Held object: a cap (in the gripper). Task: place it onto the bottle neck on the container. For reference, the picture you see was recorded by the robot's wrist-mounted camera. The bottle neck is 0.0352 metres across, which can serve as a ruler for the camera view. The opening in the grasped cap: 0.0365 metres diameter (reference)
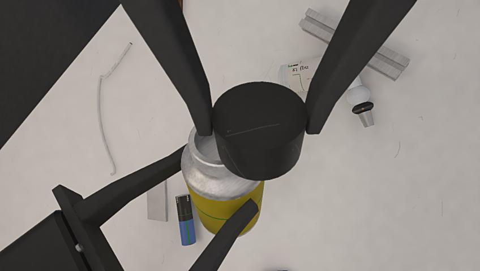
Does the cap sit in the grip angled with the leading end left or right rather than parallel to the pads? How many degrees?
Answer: Right, 3°
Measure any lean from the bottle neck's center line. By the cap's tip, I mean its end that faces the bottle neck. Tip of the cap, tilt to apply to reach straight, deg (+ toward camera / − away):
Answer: -3°
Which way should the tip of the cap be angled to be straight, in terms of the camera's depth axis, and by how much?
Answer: Away from the camera, 3°
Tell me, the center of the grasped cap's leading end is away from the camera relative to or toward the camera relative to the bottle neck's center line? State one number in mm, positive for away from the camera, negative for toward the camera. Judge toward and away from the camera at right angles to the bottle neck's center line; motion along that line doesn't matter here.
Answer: -9.2
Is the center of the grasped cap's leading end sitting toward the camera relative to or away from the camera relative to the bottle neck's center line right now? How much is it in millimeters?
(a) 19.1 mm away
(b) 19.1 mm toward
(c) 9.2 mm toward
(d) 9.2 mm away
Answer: c
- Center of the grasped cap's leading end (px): [259, 145]
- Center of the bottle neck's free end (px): [221, 137]
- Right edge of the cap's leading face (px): [300, 142]
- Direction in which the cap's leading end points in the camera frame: [0.05, 0.64, 0.77]
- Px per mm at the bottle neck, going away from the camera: 1.5
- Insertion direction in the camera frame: [0.00, 0.61, 0.79]
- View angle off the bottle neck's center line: 37°
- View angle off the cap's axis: 38°
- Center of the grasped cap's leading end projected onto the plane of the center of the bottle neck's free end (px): [258, 150]
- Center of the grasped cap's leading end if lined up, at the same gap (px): [220, 131]
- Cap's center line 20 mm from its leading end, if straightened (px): [261, 118]
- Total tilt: 4°
